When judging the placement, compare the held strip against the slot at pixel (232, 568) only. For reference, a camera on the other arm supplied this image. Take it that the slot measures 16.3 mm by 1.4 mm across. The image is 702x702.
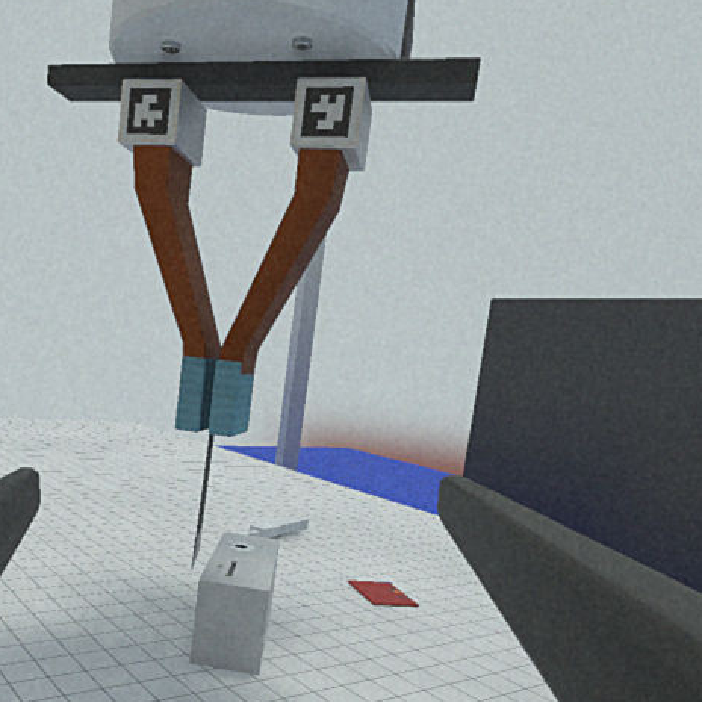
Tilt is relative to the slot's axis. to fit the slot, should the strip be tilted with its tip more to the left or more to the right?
right
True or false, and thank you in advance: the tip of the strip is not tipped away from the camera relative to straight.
False
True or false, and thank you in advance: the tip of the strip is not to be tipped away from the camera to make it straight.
True
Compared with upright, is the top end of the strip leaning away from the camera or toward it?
toward
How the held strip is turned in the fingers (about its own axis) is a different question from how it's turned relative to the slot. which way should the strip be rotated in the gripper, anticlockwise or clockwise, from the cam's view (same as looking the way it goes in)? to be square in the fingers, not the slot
clockwise
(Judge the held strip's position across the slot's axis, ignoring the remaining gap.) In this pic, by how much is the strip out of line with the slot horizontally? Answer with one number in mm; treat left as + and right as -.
+12 mm
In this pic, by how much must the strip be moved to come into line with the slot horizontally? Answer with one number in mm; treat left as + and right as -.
-12 mm
